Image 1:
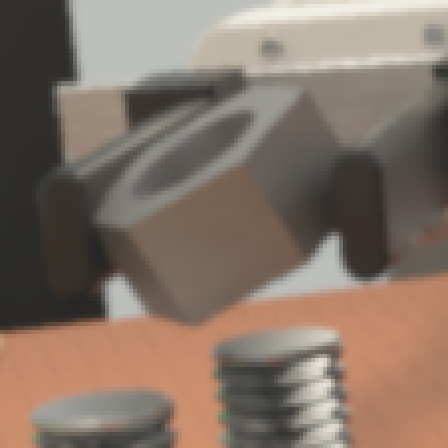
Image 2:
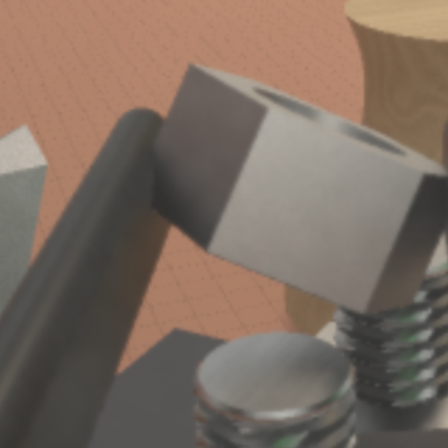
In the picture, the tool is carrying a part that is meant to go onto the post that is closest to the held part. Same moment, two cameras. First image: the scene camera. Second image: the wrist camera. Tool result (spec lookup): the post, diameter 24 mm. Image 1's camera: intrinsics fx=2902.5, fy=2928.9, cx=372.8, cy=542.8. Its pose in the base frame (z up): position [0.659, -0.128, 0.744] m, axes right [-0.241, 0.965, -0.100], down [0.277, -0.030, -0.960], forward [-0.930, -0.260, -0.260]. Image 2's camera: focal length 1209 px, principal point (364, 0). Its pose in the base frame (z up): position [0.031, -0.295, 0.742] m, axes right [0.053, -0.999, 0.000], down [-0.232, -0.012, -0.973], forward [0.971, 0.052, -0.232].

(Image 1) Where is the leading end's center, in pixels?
(258, 253)

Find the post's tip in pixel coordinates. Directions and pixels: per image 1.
(275, 341)

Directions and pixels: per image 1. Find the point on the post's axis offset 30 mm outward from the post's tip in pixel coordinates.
(256, 167)

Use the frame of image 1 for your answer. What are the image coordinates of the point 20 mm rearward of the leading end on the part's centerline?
(193, 156)

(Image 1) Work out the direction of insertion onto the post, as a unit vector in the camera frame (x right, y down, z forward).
[0.10, 0.96, 0.26]

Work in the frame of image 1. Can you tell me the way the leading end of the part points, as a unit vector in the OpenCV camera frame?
[0.52, 0.77, 0.38]

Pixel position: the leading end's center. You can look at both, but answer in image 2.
(275, 250)

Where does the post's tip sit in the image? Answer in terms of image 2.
(274, 369)

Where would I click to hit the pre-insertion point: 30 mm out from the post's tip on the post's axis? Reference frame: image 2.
(270, 174)

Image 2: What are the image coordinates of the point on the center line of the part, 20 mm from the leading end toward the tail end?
(329, 124)

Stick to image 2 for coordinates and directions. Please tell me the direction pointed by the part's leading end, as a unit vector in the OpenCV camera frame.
[-0.40, 0.92, -0.03]

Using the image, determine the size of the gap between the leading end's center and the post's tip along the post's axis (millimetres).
16.2 mm

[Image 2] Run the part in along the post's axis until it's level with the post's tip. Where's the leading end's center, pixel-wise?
(276, 351)

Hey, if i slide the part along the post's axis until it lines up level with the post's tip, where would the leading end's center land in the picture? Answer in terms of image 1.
(268, 348)

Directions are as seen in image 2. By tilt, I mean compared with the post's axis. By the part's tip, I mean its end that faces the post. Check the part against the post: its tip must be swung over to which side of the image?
Right

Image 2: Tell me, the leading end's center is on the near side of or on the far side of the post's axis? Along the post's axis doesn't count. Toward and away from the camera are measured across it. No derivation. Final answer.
far side

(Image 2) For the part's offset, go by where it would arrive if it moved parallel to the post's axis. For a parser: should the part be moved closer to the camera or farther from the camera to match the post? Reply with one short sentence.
It should be moved closer to the camera.

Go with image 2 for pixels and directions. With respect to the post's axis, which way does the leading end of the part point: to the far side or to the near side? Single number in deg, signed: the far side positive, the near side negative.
-13

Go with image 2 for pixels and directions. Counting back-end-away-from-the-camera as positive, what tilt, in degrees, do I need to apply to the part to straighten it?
-13 degrees
